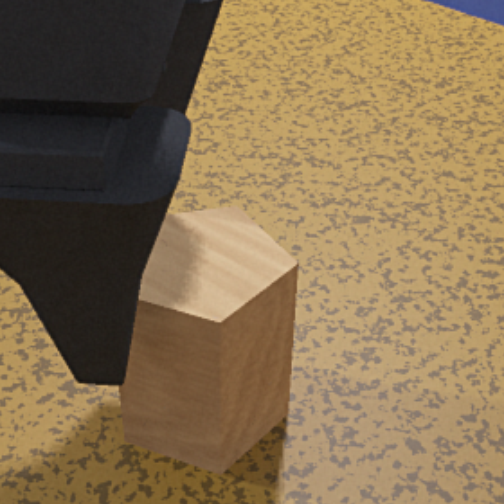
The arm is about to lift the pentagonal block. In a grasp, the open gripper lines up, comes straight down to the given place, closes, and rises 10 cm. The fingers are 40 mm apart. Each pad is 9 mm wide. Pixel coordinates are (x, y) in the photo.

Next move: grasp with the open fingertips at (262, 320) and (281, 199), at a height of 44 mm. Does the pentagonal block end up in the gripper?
No
